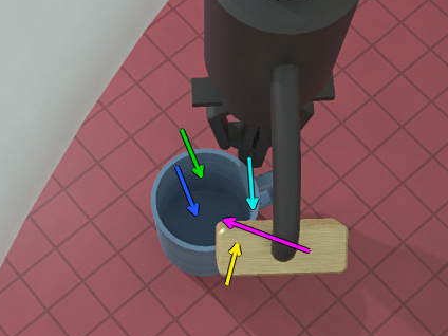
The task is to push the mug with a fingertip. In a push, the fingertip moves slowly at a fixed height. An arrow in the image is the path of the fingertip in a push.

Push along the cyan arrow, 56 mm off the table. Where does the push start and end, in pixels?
From (249, 158) to (252, 207)

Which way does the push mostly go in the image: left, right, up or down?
down

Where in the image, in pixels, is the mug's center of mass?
(211, 216)

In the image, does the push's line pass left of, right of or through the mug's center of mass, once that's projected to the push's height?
Right of it

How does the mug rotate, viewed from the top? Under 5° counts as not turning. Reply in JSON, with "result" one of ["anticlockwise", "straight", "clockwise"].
{"result": "clockwise"}
